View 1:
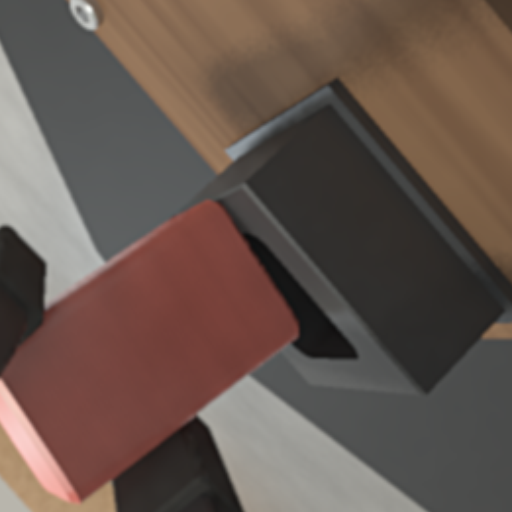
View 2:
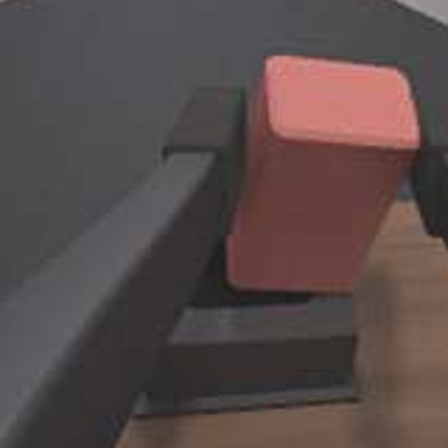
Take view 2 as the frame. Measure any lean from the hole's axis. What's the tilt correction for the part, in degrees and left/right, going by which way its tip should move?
9° right

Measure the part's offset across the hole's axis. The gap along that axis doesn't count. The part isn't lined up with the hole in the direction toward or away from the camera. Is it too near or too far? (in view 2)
Too far

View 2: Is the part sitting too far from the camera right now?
Yes

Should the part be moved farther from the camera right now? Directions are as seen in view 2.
No

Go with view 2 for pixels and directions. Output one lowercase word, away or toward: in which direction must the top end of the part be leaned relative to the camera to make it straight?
away

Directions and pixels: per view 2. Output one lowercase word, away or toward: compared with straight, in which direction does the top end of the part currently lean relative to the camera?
toward

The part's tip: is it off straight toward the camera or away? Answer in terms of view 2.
Away, by 4°.

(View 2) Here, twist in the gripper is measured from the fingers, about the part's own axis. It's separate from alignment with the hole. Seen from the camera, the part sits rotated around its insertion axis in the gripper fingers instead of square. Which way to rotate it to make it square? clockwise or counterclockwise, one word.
clockwise

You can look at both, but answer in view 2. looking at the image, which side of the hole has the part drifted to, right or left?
right

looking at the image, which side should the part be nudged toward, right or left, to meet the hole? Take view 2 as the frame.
left

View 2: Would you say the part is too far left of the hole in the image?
No
